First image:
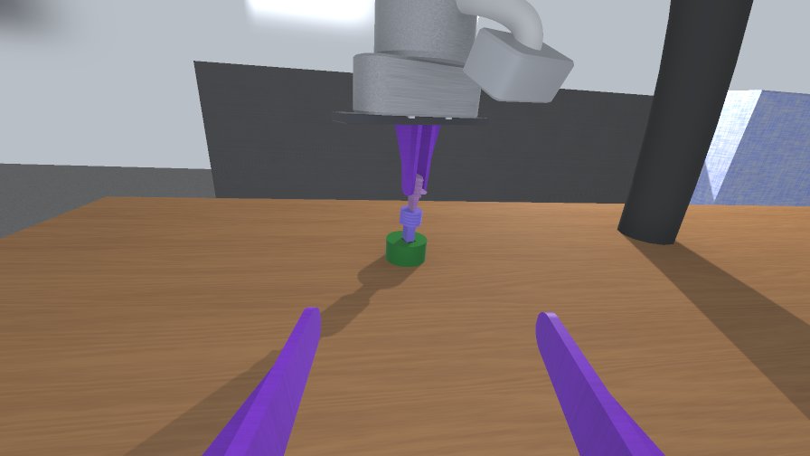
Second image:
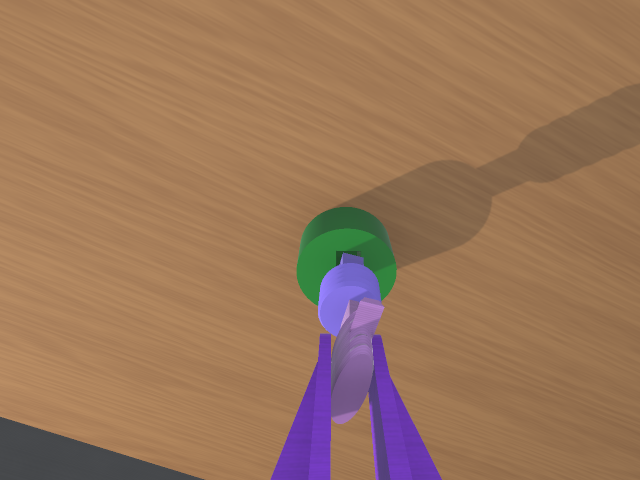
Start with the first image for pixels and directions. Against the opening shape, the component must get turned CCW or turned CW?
CCW
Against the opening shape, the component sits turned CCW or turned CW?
CW
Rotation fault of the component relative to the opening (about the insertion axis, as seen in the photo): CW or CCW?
CW
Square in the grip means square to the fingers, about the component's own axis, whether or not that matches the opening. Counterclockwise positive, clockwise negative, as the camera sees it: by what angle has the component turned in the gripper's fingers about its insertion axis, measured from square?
-14°
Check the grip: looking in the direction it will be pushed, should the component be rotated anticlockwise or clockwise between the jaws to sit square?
It should be rotated anticlockwise between the jaws.
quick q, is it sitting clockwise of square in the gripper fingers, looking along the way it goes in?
yes
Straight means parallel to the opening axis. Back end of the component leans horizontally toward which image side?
Right
